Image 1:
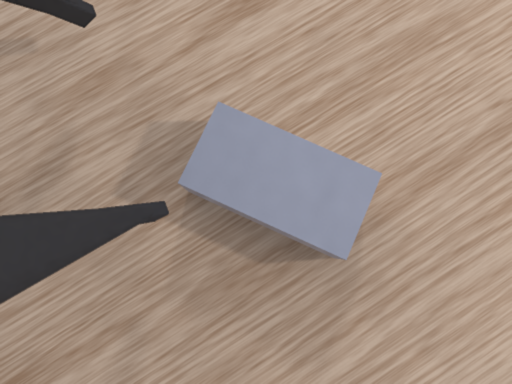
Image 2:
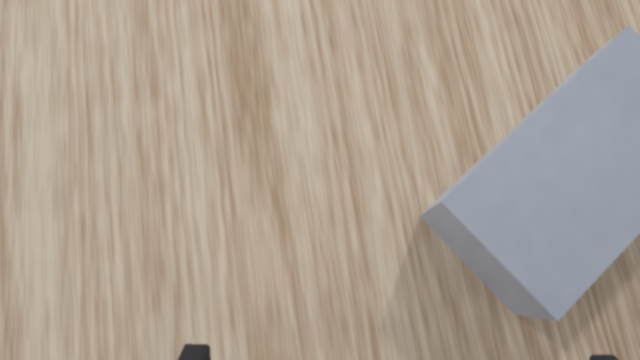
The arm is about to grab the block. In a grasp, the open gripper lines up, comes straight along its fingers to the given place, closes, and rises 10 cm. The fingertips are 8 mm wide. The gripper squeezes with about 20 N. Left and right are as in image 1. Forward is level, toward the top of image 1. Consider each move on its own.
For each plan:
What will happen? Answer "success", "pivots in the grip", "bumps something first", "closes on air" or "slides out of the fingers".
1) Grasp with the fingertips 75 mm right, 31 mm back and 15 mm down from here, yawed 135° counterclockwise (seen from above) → success
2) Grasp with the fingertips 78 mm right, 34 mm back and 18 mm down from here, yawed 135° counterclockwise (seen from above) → success
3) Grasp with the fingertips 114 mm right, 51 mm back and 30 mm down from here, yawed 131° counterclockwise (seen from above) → bumps something first
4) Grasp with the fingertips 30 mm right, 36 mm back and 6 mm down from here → slides out of the fingers
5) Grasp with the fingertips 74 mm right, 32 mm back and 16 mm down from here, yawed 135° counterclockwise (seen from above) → success
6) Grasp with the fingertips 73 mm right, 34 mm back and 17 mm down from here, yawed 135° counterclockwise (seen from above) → success
